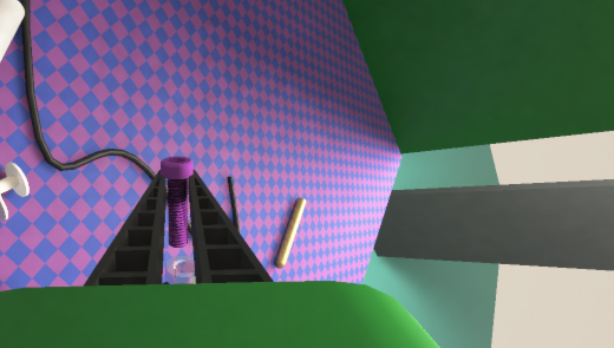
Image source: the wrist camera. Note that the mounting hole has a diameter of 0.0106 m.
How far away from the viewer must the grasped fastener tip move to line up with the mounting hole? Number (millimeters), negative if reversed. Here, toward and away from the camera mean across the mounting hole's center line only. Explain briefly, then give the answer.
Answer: Tip at (178, 243), mounting hole at (185, 265)
Gap along the axis ≈ 11.1 mm
Pushed straight in, it lands at (177, 262)
Its miss has a component of 2.8 px away from the viewer
Scale that way ≈ 1.05 px/mm
Offset = 2.8 / 1.05 = 2.7 mm
So: -2.7

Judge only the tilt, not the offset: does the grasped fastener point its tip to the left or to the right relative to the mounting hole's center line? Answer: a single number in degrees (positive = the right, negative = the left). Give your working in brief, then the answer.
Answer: Tip at (178, 243)
30 mm back along its center line: (177, 188)
If it were straight, that would be at (180, 189)
The difference has a component of 3.7 px to the left
At about 2.07 px/mm, that's 3.7 / 2.07 = 1.8 mm
Its back end leans asin(1.8 / 30) = 3° that way, so its tip points to the right
So: 3
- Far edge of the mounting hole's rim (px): (185, 260)
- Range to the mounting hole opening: 21.1 cm
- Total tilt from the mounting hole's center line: 4°
